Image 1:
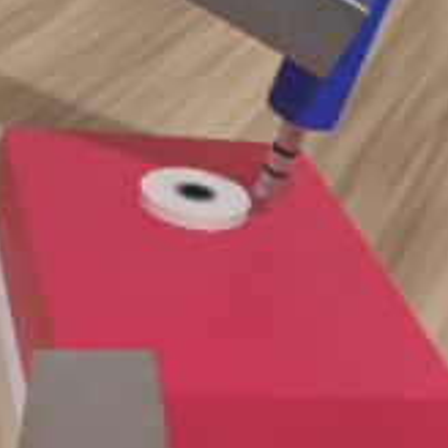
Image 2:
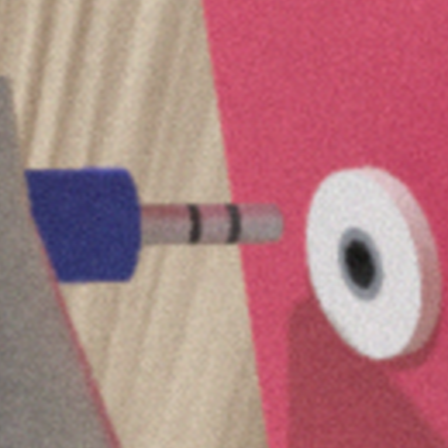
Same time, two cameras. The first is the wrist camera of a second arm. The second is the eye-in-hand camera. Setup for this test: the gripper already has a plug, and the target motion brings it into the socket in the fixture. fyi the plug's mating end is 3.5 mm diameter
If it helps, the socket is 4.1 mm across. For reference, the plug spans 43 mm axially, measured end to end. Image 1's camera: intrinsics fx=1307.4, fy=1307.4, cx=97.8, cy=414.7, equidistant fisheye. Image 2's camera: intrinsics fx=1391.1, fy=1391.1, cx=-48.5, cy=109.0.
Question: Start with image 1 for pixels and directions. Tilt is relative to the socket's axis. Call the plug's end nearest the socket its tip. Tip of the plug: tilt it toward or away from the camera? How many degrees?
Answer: Toward, 5°
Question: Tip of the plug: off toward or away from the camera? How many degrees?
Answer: Away, 5°
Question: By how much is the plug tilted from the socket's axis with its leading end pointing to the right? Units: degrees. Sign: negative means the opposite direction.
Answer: -9
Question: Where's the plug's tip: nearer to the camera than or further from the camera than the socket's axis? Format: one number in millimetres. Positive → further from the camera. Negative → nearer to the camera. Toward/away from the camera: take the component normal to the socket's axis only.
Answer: -0.4
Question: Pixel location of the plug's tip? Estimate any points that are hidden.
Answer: (265, 196)
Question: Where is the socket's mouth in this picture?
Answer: (195, 192)
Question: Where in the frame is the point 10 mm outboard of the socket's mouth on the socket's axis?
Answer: (208, 125)
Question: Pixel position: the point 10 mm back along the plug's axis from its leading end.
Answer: (290, 136)
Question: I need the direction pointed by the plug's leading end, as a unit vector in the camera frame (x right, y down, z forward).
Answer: [-0.27, 0.71, 0.65]
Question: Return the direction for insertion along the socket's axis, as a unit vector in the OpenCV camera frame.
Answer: [-0.13, 0.81, 0.57]
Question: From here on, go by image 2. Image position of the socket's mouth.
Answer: (360, 264)
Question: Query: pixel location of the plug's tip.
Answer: (279, 223)
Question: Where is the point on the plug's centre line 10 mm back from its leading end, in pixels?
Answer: (168, 224)
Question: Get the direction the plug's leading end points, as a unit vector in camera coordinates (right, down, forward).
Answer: [0.98, 0.00, 0.19]
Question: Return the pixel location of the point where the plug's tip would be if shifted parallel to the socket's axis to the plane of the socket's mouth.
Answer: (295, 220)
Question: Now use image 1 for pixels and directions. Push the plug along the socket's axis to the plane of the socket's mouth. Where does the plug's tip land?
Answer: (262, 207)
